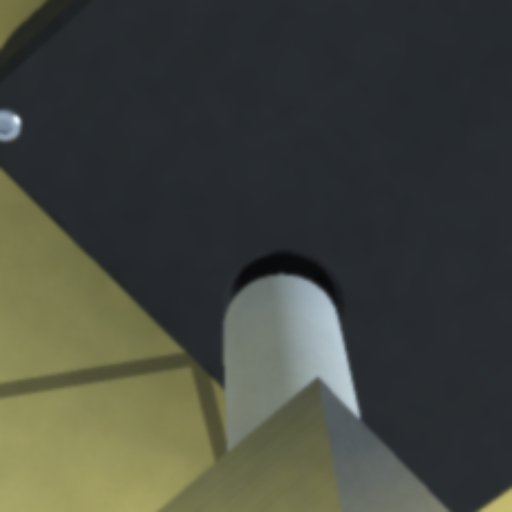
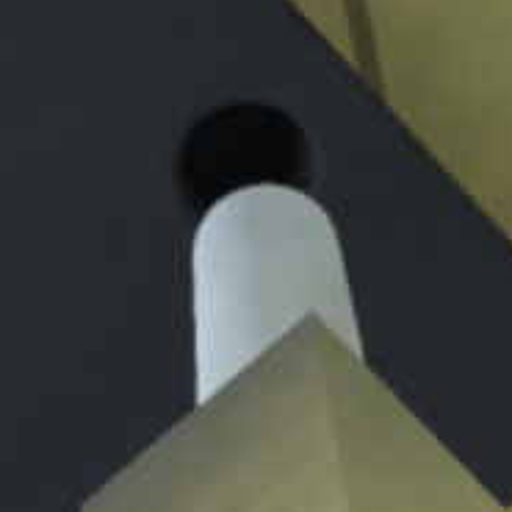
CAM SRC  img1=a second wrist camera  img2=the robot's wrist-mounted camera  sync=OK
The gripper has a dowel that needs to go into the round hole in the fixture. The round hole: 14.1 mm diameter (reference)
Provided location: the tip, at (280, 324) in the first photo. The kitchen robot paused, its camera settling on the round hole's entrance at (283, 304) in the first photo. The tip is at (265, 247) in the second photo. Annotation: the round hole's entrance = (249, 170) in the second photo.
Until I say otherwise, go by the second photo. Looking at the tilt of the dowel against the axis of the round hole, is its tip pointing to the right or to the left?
right

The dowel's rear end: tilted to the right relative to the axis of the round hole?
no

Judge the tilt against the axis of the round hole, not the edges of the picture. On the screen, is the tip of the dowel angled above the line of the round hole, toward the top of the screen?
Yes

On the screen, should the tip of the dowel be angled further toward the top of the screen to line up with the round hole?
No
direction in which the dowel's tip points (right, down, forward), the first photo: [-0.02, -0.28, 0.96]
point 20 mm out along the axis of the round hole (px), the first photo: (278, 378)
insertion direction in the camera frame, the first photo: [0.05, -0.39, 0.92]
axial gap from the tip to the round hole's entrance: 14.6 mm
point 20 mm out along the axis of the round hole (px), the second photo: (272, 215)
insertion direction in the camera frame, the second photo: [-0.09, -0.17, 0.98]

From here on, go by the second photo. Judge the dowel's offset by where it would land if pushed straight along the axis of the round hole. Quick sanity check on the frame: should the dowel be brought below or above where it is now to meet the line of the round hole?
Above

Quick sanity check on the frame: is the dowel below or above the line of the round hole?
Below
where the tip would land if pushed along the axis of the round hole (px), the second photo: (249, 213)
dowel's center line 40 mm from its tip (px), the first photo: (298, 469)
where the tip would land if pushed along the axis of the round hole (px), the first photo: (283, 273)

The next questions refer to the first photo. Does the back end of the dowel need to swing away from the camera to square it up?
Yes

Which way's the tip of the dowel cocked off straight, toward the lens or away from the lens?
Away
